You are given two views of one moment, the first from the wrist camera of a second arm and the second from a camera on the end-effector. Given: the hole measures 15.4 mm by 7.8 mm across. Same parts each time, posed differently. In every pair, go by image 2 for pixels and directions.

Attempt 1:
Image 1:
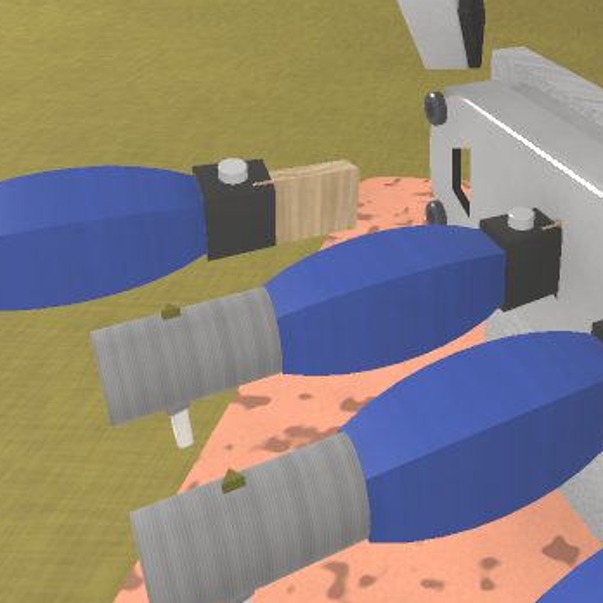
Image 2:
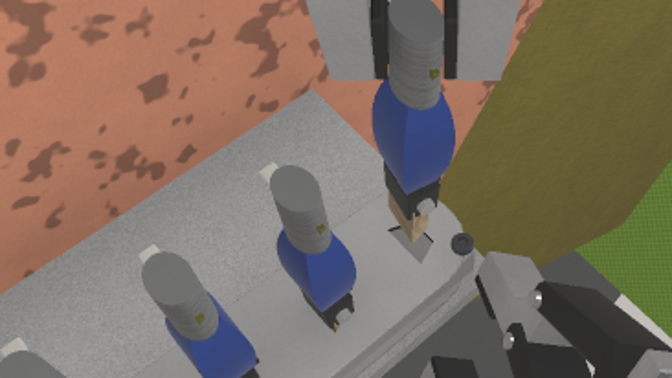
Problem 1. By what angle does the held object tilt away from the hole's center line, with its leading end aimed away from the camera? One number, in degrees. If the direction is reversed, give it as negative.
0.0
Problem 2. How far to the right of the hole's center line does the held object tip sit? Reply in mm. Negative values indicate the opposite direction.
-1
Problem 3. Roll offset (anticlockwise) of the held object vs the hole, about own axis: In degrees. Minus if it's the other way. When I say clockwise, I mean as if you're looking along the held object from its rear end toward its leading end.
-11.5

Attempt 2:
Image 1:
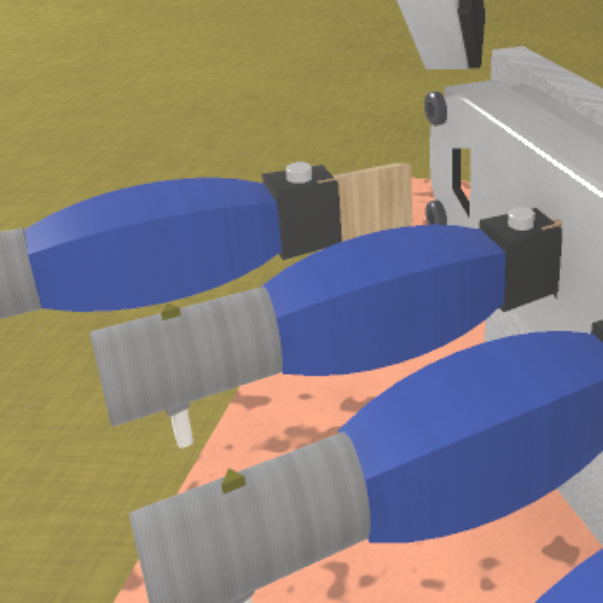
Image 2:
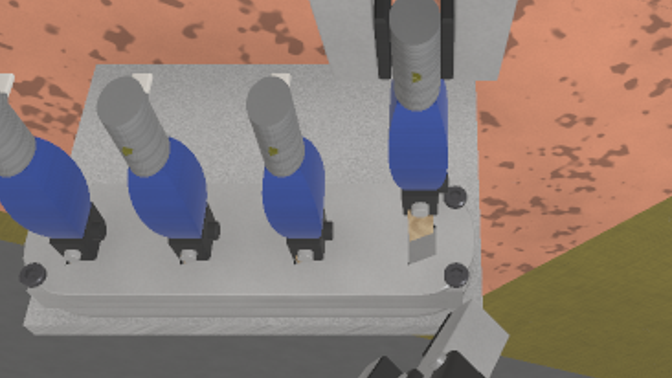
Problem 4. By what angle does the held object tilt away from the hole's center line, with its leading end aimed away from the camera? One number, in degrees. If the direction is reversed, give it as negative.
0.0
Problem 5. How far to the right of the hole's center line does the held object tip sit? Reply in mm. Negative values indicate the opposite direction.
0
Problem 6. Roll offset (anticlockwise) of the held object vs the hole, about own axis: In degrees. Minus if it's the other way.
0.0

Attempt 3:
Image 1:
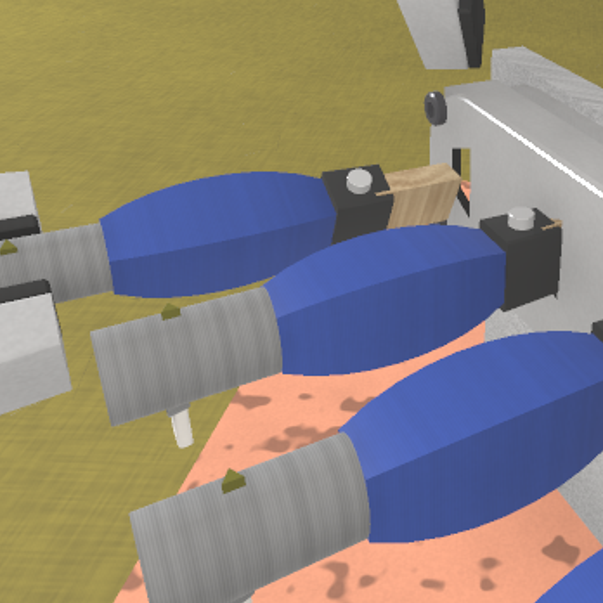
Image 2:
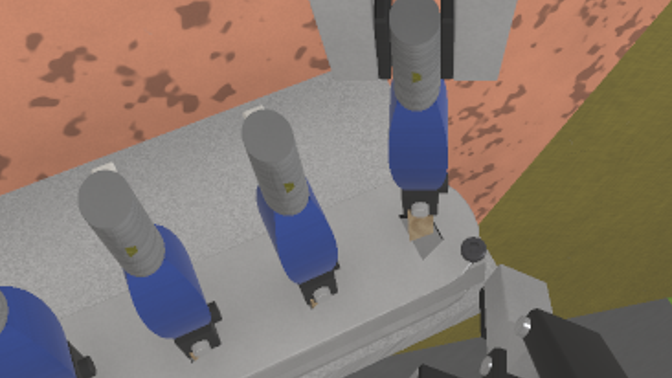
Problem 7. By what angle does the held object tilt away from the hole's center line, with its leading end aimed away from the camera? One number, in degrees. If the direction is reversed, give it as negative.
0.9
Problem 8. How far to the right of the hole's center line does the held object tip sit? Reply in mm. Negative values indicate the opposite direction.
0
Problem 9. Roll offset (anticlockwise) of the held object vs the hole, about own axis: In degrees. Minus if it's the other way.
-26.3

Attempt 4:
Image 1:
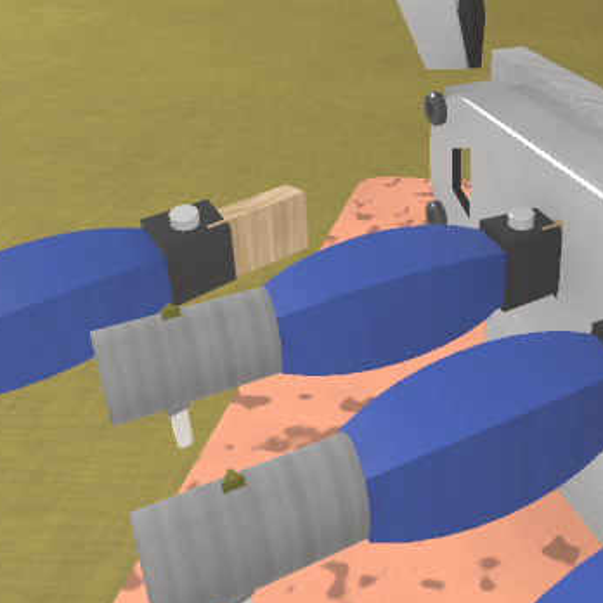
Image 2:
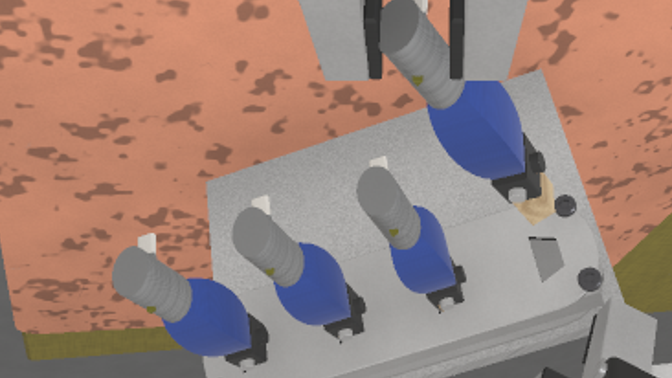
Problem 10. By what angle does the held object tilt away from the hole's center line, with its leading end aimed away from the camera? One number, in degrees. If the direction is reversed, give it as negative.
-4.1
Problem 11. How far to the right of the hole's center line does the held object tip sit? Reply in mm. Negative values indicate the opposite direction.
4
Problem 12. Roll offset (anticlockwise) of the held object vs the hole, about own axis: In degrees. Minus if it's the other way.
-12.0
